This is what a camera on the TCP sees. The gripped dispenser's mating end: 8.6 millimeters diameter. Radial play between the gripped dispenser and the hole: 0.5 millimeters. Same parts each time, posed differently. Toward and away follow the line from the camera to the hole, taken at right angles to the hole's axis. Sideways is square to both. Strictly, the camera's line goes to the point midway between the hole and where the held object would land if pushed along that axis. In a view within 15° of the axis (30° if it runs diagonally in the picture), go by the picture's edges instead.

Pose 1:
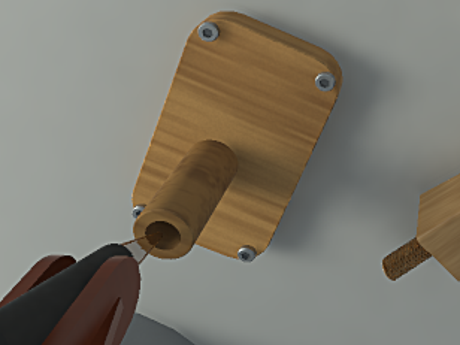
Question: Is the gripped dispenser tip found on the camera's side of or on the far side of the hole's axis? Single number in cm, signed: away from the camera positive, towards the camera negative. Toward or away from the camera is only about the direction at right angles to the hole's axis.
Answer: -0.12
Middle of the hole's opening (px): [163, 235]

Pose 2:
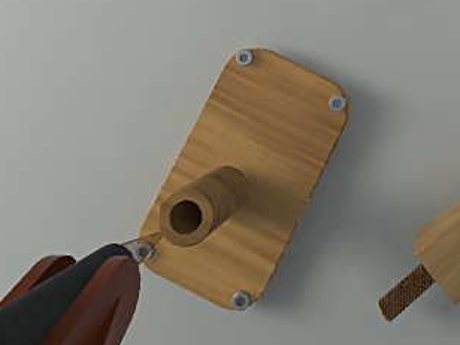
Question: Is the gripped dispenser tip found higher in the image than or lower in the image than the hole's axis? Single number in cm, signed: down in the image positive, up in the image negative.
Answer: 0.00
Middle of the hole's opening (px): [185, 217]

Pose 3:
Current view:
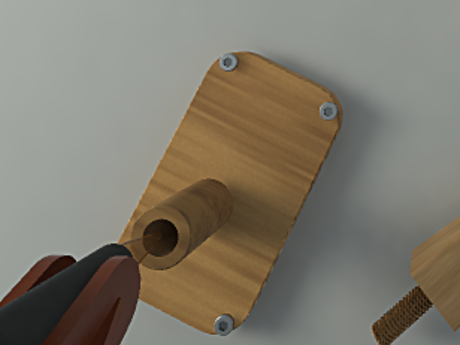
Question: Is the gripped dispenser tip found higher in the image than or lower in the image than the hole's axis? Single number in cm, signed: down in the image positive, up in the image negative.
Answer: -0.13
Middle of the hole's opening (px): [160, 237]

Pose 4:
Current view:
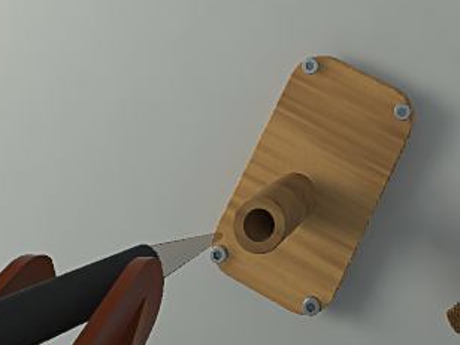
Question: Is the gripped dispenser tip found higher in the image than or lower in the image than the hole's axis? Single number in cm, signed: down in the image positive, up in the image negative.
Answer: -0.39
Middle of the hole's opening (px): [258, 225]

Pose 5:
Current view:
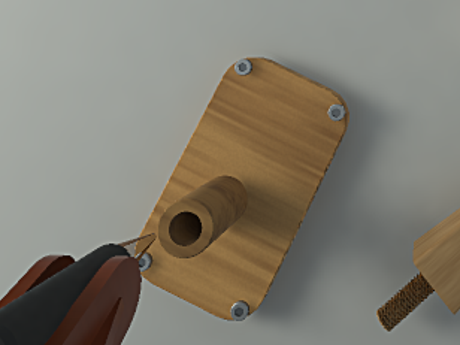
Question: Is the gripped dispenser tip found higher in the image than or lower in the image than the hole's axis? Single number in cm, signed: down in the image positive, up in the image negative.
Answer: -0.29
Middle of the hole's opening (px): [185, 228]

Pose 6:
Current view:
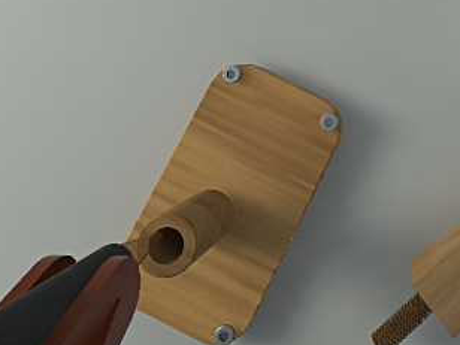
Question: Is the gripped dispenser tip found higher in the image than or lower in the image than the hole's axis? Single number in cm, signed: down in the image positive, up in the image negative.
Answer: -0.42
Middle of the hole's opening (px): [166, 245]

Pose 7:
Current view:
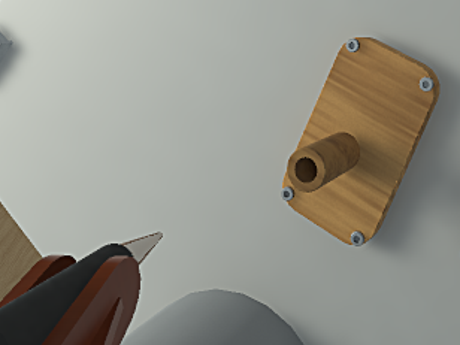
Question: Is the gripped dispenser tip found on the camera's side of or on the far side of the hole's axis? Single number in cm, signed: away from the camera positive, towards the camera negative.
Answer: 0.37
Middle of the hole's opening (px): [305, 170]

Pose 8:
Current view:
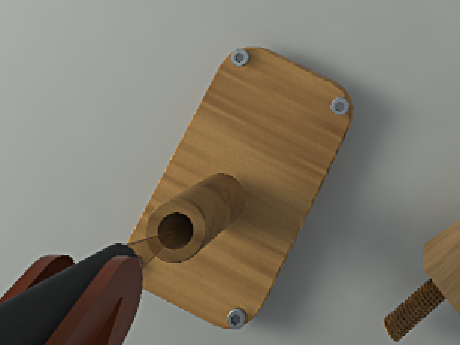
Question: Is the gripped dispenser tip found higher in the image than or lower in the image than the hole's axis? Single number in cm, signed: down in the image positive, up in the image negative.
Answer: 0.03
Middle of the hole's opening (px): [175, 231]
